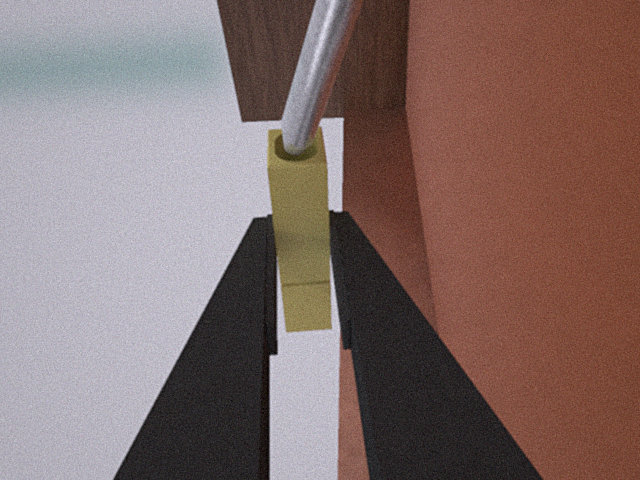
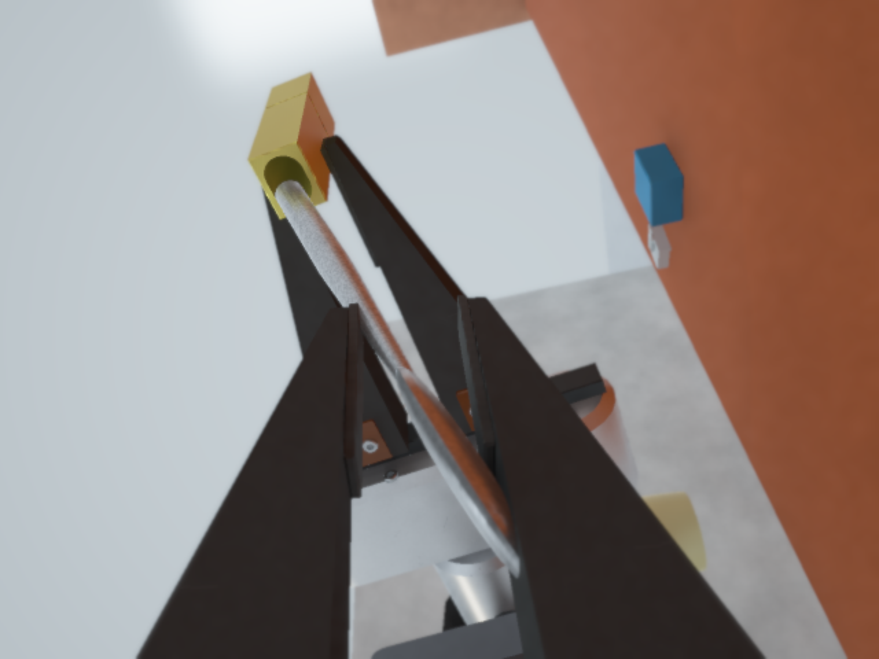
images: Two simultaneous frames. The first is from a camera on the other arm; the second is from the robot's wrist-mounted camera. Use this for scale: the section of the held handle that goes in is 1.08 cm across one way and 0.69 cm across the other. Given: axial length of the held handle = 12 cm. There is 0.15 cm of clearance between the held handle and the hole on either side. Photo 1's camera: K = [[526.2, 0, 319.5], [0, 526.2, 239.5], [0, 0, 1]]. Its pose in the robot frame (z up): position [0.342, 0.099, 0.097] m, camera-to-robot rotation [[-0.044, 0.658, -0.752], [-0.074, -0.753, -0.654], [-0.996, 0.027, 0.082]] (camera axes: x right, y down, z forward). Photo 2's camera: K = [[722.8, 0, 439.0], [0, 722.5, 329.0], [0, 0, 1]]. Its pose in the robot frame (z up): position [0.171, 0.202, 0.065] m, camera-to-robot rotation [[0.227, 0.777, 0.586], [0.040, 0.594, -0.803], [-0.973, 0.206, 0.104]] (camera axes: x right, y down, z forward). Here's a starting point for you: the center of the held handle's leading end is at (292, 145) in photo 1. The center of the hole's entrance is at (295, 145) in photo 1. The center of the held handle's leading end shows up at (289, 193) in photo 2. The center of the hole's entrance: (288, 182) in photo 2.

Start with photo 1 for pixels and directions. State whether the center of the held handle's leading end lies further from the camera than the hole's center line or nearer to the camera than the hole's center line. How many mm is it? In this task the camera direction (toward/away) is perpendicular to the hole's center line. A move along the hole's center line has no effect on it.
Nearer, 2.4 mm
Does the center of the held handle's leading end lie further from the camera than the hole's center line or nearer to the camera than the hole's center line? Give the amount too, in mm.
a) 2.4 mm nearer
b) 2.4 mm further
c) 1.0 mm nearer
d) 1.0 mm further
a
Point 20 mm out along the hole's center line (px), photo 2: (280, 219)
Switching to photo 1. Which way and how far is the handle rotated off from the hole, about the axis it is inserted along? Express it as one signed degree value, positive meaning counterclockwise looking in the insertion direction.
+4°
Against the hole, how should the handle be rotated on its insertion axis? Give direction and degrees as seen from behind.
Clockwise 4°
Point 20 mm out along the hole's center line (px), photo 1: (289, 60)
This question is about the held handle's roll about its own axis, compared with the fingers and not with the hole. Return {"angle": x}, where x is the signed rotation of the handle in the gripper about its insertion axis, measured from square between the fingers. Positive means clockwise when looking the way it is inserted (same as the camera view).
{"angle": -22}
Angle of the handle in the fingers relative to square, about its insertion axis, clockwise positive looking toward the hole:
-22°
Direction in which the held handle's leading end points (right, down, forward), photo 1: [-0.29, 0.66, 0.69]
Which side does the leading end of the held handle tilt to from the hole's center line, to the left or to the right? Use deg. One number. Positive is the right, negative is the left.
-18
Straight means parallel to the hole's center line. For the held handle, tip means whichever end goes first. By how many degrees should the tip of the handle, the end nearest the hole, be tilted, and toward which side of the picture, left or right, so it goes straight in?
18° to the right
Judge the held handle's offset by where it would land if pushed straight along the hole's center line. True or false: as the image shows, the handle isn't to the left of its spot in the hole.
False
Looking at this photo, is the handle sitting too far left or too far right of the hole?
It's sitting too far left.
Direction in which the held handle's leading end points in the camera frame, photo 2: [-0.40, -0.54, 0.74]
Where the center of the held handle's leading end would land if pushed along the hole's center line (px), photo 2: (290, 191)
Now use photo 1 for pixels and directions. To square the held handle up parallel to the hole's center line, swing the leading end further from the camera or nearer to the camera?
Nearer
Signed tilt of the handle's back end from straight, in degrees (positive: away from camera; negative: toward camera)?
-7°
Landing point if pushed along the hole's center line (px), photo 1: (293, 151)
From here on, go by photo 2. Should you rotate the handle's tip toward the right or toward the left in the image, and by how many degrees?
Toward the right, 18°
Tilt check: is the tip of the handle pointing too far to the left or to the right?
left
